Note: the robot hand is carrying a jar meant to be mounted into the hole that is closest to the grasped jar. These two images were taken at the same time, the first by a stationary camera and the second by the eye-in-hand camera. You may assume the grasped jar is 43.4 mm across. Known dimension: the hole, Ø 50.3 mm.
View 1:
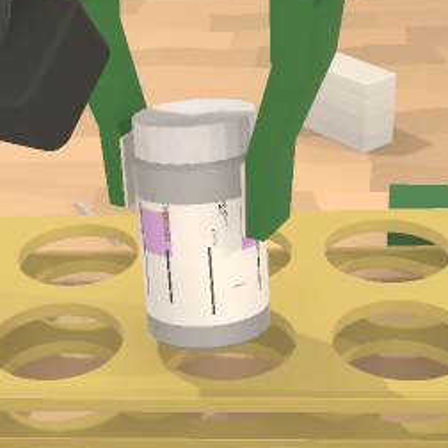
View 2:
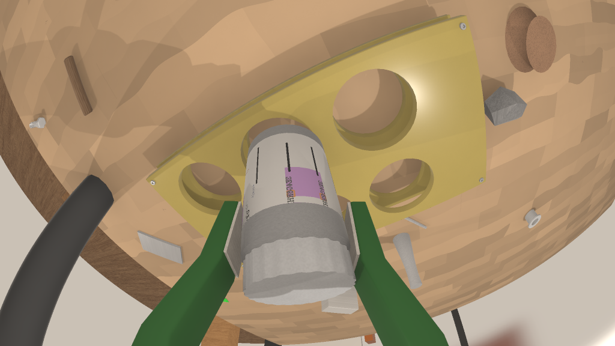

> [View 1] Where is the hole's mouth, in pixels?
[226, 339]
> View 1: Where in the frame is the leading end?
[209, 327]
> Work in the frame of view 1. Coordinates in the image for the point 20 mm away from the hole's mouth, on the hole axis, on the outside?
[224, 292]
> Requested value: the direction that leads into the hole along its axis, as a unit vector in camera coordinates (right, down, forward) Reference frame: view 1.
[0.08, 0.83, 0.56]
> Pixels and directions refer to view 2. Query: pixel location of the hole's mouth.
[280, 156]
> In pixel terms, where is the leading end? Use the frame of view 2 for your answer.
[285, 154]
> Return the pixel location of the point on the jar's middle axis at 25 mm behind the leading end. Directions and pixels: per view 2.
[288, 186]
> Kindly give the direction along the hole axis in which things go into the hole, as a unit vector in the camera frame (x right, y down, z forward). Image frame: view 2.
[0.00, -0.58, 0.81]
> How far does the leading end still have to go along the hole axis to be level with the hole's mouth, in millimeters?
7 mm
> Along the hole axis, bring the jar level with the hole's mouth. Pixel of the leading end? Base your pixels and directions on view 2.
[286, 149]
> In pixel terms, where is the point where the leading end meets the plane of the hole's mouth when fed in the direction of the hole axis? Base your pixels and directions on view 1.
[209, 342]
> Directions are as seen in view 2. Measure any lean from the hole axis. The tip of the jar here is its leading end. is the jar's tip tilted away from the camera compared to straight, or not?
no
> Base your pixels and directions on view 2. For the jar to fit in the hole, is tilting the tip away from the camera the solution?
Yes
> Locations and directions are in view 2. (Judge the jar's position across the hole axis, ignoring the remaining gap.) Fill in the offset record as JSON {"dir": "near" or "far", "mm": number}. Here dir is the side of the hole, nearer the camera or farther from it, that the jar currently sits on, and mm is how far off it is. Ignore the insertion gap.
{"dir": "near", "mm": 5}
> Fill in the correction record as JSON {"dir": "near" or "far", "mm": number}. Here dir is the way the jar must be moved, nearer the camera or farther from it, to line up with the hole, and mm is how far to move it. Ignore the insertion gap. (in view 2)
{"dir": "far", "mm": 5}
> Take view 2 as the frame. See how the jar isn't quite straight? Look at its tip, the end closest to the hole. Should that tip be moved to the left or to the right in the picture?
Right
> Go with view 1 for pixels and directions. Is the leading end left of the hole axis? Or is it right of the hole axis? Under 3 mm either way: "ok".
Left
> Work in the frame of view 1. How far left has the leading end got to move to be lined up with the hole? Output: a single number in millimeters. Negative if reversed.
-6
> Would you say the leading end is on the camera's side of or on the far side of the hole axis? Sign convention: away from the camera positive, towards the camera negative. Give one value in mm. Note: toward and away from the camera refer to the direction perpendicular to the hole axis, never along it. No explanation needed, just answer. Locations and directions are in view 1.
-2
